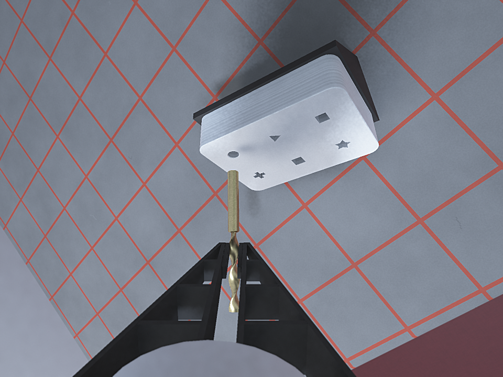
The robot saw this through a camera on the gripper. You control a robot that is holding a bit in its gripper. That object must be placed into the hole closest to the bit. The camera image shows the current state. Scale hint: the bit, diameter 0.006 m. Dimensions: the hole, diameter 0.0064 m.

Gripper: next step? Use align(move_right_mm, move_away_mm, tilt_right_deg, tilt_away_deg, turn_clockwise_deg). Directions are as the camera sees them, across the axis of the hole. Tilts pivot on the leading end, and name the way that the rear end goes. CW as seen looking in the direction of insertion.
align(0.2, 2.1, -1, -21, 0)
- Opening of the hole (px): [233, 154]
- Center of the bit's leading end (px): [233, 171]
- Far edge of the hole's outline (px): [233, 158]
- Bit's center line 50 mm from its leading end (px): [234, 264]
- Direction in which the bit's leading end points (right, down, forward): [-0.02, -0.99, 0.15]
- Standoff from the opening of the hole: 12 mm
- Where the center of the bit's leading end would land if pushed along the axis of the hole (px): [233, 152]
